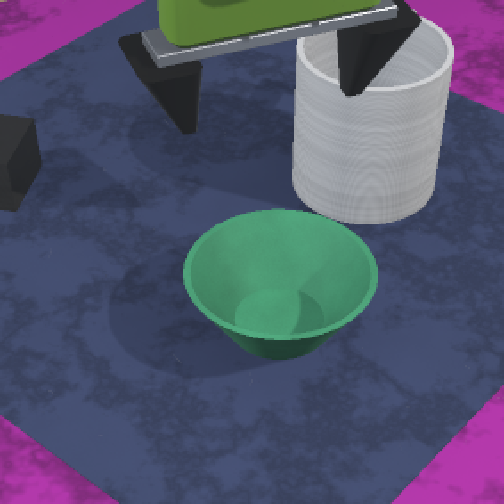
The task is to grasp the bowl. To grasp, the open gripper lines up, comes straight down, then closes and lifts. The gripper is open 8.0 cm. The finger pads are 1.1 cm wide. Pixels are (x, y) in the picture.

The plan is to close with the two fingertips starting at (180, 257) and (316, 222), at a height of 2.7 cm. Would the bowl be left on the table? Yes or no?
Yes
